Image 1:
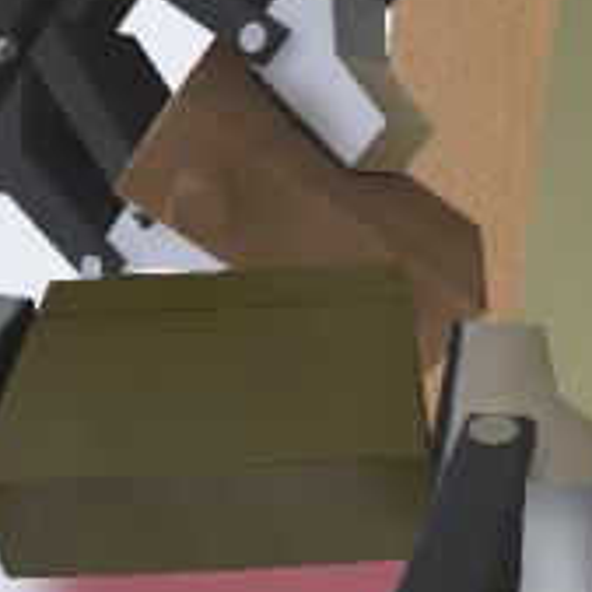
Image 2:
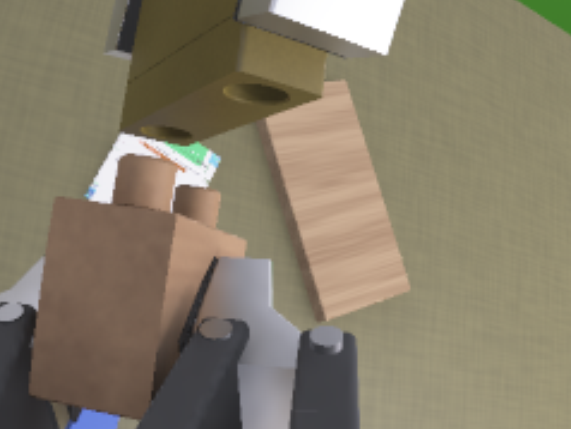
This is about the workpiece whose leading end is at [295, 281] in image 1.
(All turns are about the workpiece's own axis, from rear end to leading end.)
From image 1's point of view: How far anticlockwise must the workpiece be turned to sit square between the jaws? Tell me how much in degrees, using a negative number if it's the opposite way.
0
